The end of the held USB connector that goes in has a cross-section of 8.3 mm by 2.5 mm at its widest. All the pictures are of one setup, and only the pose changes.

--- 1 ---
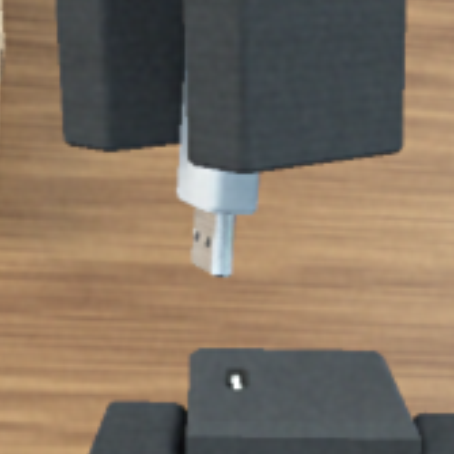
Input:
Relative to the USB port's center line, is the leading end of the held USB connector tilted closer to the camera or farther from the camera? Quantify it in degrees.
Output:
Closer, 1.3°
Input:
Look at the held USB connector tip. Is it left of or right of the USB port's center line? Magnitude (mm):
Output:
Left, 3.0 mm
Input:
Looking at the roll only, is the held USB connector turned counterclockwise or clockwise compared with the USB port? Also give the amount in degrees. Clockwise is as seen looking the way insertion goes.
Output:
Counterclockwise, 19.2°
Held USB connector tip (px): (211, 270)
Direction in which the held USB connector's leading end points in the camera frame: [-0.09, 0.94, 0.32]

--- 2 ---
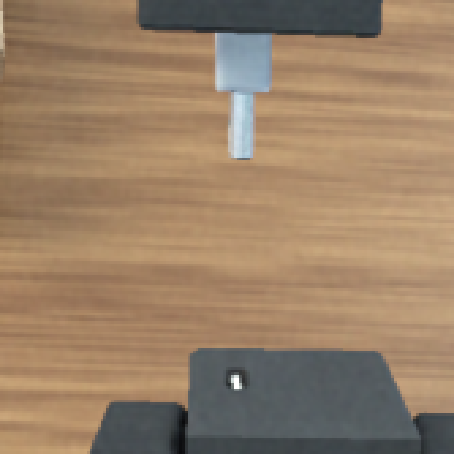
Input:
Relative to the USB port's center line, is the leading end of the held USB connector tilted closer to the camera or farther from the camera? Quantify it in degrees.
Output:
0.0°
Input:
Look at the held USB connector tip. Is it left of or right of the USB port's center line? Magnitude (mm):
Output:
0.0 mm
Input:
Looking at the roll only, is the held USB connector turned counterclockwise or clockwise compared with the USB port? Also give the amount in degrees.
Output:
0.0°
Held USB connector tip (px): (240, 155)
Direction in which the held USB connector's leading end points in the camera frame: [-0.03, 0.94, 0.35]

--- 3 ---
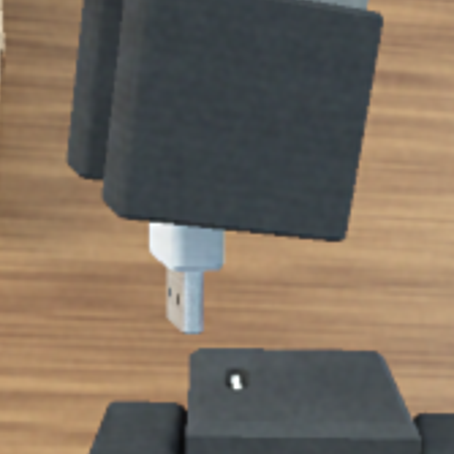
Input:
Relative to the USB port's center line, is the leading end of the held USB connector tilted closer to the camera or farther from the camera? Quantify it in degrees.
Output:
0.0°
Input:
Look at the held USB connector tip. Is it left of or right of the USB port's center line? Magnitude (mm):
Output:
Left, 5.7 mm
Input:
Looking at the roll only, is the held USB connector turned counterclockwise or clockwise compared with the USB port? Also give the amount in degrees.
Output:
Counterclockwise, 14.2°
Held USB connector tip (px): (185, 325)
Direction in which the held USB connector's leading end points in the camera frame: [-0.03, 0.94, 0.35]

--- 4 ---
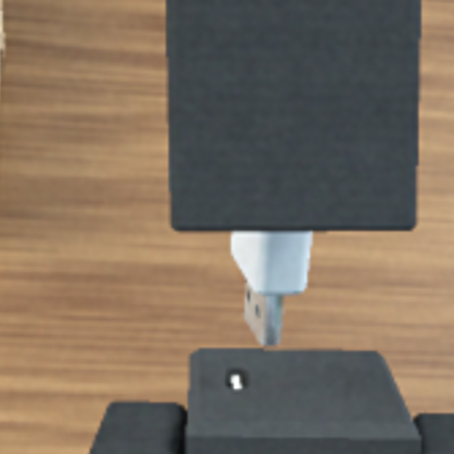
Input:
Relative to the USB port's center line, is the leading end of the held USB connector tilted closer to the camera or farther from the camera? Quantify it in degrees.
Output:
Farther, 13.2°
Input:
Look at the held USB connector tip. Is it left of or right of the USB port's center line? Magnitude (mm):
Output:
Right, 2.7 mm
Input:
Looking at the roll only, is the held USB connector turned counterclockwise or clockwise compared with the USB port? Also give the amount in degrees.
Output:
Counterclockwise, 14.0°
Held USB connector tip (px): (261, 330)
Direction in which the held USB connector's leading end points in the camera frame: [-0.10, 0.83, 0.55]

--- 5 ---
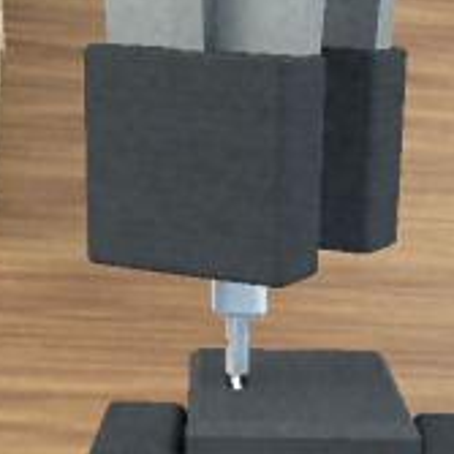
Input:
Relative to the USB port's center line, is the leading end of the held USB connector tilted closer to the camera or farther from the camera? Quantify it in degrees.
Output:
Farther, 0.1°
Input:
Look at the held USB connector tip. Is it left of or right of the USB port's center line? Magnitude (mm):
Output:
0.0 mm
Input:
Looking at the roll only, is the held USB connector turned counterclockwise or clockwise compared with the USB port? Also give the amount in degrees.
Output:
0.0°
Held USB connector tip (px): (236, 367)
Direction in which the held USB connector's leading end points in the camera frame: [-0.04, 0.94, 0.35]

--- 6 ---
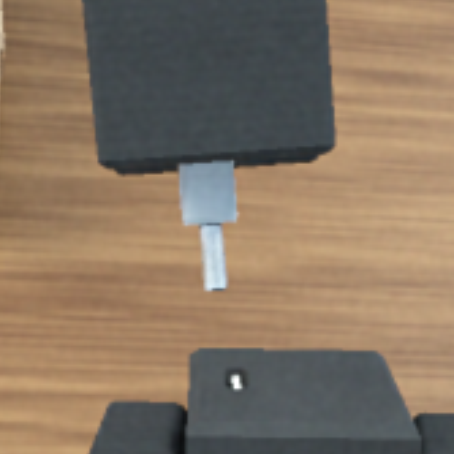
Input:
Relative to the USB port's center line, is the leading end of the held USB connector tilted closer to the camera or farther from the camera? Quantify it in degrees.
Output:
Closer, 9.4°
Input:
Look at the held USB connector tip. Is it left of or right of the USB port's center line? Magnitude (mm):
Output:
Left, 2.4 mm
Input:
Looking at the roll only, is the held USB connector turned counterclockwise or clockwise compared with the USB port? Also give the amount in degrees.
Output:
0.0°
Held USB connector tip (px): (216, 289)
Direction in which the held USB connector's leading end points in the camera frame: [0.07, 0.98, 0.19]

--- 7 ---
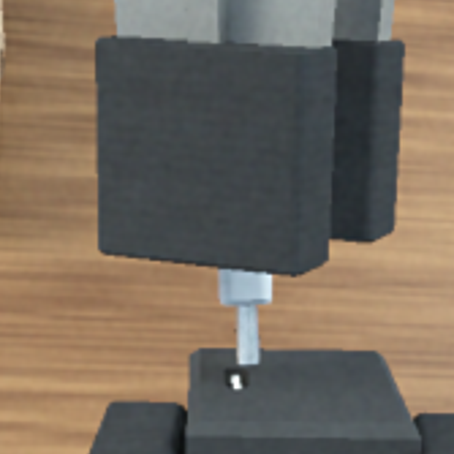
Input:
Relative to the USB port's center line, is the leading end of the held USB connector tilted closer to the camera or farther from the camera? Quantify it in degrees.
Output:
Closer, 5.1°
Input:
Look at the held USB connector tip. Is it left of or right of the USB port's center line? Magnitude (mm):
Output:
Right, 1.3 mm
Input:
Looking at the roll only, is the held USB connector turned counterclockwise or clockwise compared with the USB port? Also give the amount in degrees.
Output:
Clockwise, 0.7°
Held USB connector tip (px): (248, 360)
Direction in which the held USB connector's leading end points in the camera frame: [0.03, 0.96, 0.27]
